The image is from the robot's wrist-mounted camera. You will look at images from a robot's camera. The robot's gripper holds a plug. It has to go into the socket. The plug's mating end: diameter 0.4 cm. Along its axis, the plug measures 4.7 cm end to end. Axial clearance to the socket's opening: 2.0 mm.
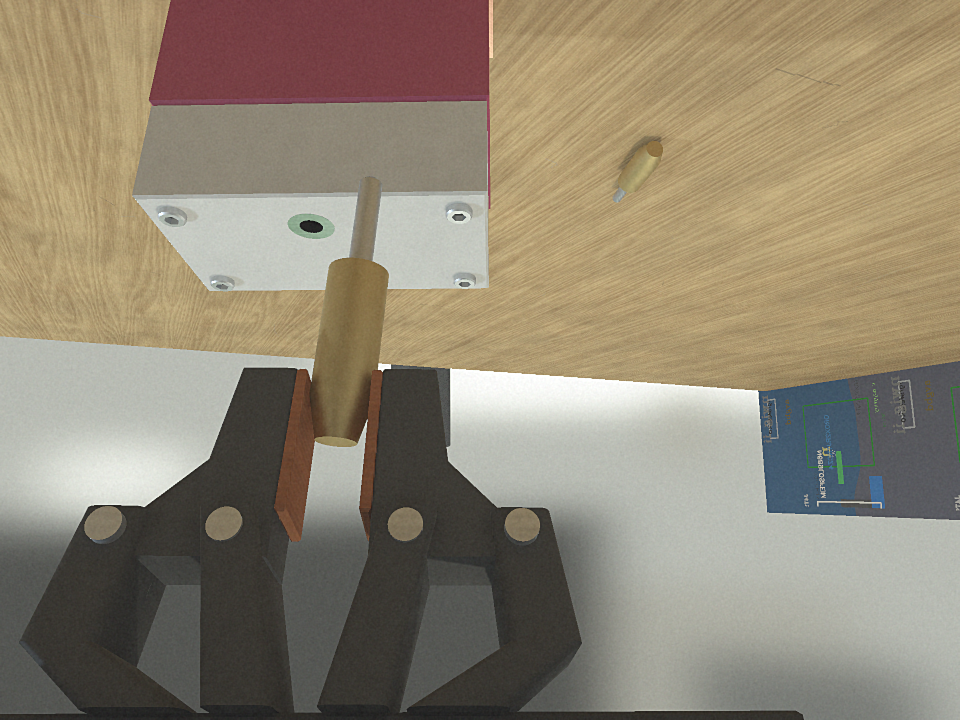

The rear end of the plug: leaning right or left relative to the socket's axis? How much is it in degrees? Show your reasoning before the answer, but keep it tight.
Tip at (371, 180)
30 mm back along its center line: (350, 338)
If it were straight, that would be at (360, 337)
The difference has a component of 10.4 px left
At about 6.32 px/mm, that's 10.4 / 6.32 = 1.6 mm
Its rear end leans asin(1.6 / 30) = 3° that way, so its tip points right
Answer: Left, 3°
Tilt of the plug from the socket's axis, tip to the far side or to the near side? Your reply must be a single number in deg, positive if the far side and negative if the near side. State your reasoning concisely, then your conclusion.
Tip at (371, 180)
30 mm back along its center line: (350, 338)
If it were straight, that would be at (360, 337)
The difference has a component of 2.9 px to the far side
At about 2.48 px/mm, that's 2.9 / 2.48 = 1.2 mm
Its rear end leans asin(1.2 / 30) = 2° that way, so its tip points to the near side
Answer: -2
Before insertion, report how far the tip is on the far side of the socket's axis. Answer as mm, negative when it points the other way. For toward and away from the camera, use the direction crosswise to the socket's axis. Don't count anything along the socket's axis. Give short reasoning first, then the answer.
Tip at (371, 180), socket at (311, 226)
Gap along the axis ≈ 2.0 mm
Pushed straight in, it lands at (372, 171)
Its miss has a component of 62.2 px to the near side
Scale that way ≈ 3.02 px/mm
Offset = 62.2 / 3.02 = 20.6 mm
Answer: -20.6
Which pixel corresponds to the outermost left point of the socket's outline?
(299, 225)
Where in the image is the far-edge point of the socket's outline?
(311, 232)
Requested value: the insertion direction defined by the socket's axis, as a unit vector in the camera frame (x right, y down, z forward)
[0.00, -0.93, 0.37]
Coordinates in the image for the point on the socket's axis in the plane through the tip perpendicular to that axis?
(310, 235)
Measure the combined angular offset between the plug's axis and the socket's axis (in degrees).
4°
